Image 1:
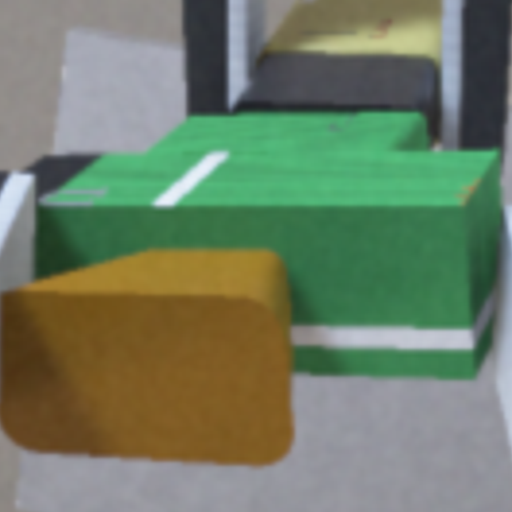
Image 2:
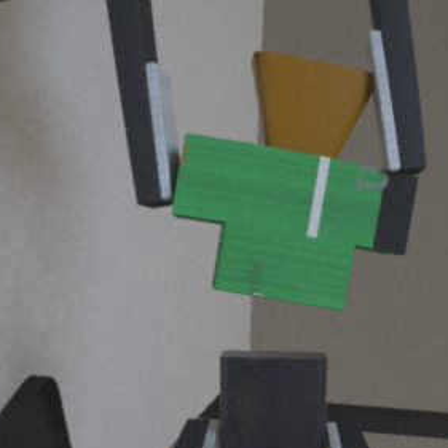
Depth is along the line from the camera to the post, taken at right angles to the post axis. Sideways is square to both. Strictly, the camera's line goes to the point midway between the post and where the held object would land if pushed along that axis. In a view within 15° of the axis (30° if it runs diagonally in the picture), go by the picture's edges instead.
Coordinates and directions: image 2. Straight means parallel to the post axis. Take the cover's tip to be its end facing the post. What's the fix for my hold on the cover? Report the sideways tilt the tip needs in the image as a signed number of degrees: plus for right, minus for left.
9°

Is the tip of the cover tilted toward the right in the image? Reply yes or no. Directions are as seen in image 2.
no
